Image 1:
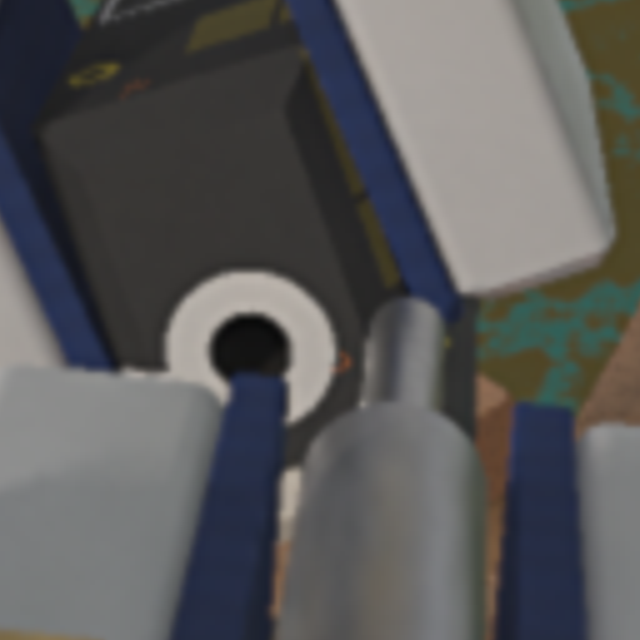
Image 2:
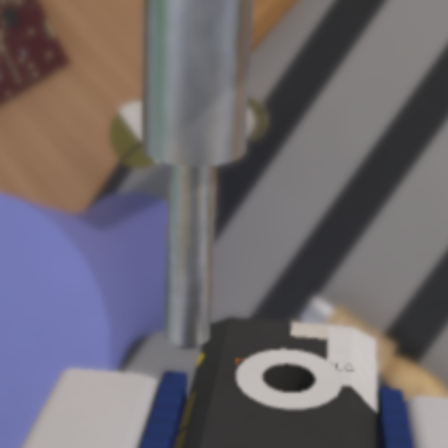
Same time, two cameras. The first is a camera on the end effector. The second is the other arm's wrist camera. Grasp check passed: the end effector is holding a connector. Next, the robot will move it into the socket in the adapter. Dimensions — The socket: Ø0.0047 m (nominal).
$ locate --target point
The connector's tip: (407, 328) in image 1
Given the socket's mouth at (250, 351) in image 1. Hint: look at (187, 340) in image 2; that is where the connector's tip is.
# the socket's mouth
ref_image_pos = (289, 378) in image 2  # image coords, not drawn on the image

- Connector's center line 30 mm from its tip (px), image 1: (381, 627)
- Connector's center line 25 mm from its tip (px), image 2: (196, 65)
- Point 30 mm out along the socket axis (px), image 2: (310, 46)
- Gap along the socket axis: 3 mm
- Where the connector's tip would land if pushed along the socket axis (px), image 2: (186, 366)
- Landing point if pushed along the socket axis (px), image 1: (409, 308)

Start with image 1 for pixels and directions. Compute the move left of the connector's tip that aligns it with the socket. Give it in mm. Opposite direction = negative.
8

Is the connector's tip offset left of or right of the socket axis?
Right

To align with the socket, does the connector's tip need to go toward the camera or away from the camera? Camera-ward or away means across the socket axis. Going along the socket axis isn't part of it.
Away

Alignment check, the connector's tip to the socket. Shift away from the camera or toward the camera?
Away
